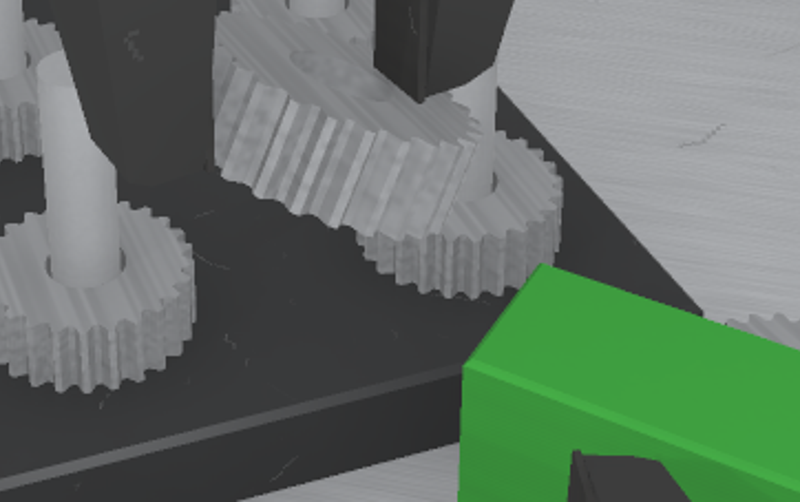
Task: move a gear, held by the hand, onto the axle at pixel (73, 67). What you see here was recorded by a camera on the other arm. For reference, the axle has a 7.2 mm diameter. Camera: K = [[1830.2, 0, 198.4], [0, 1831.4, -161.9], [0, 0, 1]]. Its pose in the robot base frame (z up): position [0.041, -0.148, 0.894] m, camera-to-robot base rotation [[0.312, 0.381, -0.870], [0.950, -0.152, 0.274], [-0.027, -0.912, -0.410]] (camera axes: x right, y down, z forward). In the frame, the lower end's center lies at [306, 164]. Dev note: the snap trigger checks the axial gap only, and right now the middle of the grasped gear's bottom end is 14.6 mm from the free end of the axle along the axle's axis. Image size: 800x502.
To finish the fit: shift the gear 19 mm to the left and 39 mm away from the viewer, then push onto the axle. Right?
Not yet. Swing the gear's rear end 22° to the left and 13° toward the viewer, pivoting on its lower end. Then make that move, and slide it straight on.
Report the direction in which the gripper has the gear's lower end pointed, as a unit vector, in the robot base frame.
[0.09, -0.42, -0.90]
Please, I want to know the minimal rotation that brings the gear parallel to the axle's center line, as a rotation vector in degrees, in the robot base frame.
[25, 6, 0]
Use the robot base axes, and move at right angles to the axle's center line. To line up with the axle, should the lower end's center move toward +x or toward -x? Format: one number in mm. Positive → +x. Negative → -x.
-43
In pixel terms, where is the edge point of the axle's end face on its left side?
[36, 69]
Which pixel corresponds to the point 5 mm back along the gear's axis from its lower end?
[330, 104]
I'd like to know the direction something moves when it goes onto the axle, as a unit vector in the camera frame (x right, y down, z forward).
[0.03, 0.91, 0.41]
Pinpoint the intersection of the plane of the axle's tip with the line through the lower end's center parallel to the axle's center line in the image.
[307, 321]
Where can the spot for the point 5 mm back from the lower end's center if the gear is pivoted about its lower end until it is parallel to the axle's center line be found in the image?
[306, 107]
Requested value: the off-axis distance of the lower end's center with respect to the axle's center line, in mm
44
